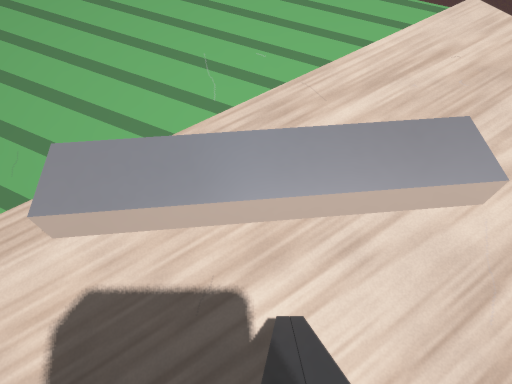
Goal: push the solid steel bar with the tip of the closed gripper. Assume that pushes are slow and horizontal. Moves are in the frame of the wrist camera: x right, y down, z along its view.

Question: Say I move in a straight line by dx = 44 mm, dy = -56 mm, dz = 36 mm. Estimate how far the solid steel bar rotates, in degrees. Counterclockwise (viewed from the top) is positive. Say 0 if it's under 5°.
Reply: 15

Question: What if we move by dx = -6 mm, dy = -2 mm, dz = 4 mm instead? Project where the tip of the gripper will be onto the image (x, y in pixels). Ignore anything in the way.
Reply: [269, 315]

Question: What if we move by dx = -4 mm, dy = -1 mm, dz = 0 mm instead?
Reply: [274, 323]
